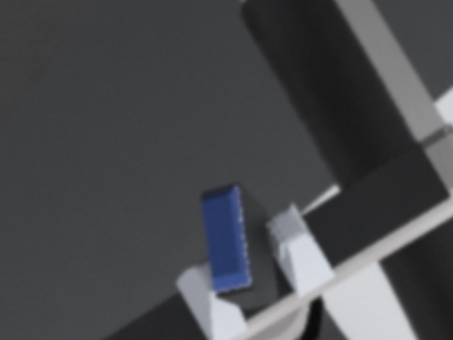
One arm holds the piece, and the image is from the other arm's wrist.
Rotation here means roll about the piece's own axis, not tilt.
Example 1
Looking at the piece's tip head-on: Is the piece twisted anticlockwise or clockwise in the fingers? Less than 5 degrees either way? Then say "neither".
Clockwise

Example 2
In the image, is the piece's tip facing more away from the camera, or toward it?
Toward
